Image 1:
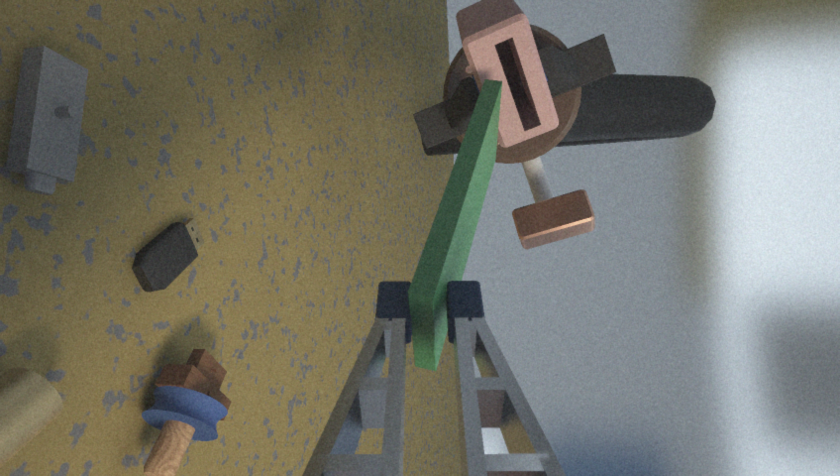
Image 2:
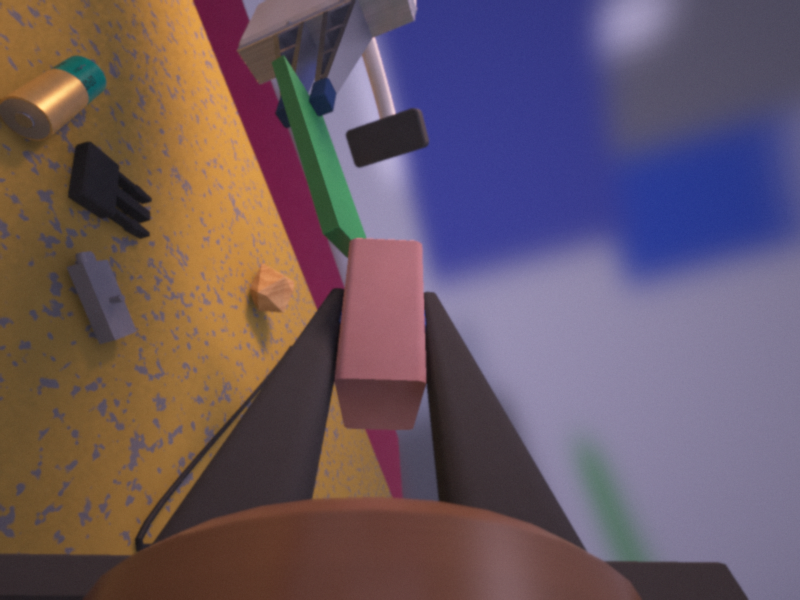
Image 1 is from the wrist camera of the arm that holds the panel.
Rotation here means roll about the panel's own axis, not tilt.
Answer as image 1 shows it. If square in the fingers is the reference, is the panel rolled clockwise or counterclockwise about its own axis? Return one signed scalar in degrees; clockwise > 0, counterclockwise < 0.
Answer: -2
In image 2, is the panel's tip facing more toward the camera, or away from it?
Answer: Toward
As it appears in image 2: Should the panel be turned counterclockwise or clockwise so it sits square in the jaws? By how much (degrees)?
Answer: 2 degrees counterclockwise
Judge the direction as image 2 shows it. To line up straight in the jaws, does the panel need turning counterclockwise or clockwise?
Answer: Counterclockwise
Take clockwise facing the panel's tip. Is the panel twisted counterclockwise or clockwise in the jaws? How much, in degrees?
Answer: 2 degrees clockwise
